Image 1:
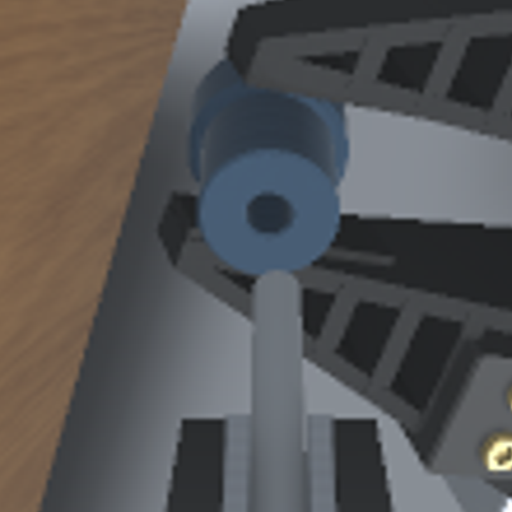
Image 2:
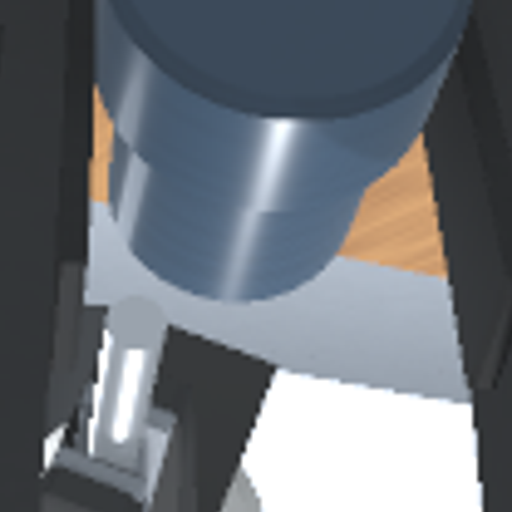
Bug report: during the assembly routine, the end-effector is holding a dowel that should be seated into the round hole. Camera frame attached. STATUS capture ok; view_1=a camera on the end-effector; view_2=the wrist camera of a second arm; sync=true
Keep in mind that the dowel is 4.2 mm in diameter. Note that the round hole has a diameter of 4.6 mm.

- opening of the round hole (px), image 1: (268, 215)
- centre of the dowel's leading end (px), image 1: (276, 291)
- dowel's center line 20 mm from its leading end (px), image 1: (278, 418)
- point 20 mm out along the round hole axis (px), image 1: (268, 318)
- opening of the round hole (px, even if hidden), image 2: (231, 190)
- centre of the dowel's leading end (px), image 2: (136, 323)
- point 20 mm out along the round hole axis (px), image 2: (196, 324)
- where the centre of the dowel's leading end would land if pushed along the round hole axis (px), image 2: (162, 176)
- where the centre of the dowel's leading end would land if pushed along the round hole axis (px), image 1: (275, 179)
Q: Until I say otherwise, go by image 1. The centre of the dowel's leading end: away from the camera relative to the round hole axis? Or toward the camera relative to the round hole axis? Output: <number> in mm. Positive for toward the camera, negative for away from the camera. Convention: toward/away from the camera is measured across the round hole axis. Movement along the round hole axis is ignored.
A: 4
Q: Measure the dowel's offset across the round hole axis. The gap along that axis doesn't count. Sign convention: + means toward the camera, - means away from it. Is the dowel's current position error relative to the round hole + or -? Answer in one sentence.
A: The error is +.
